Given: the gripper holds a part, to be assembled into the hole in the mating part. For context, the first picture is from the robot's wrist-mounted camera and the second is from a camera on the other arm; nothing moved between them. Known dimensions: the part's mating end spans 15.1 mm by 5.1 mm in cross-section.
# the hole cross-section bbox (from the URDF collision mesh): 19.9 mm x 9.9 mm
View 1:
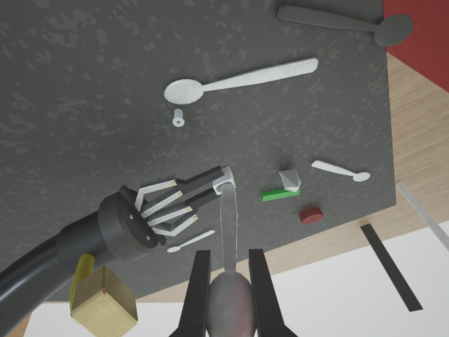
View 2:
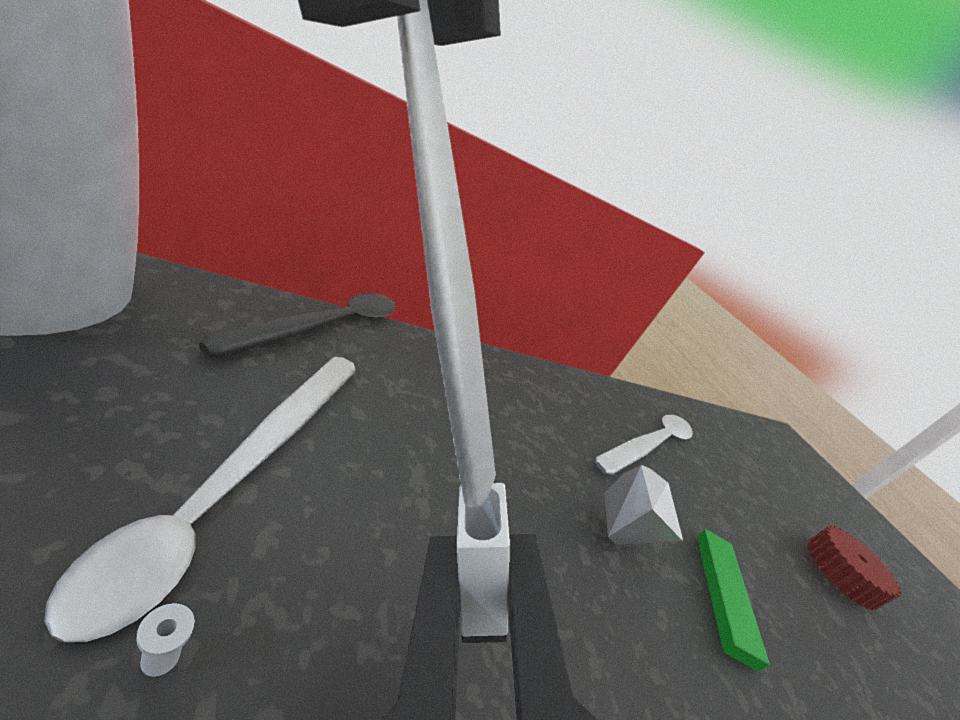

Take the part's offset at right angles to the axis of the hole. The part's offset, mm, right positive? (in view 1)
4.7 mm
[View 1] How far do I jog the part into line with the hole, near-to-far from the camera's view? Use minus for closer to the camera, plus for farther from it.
+1.5 mm
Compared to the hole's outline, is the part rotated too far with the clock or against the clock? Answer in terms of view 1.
with
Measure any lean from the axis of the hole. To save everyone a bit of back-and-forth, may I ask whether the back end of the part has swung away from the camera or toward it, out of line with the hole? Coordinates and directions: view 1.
Toward
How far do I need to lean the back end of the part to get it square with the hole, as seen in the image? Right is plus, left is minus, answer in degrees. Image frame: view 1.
4°
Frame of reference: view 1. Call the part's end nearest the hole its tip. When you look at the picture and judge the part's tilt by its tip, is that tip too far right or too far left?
The tip is too far right.
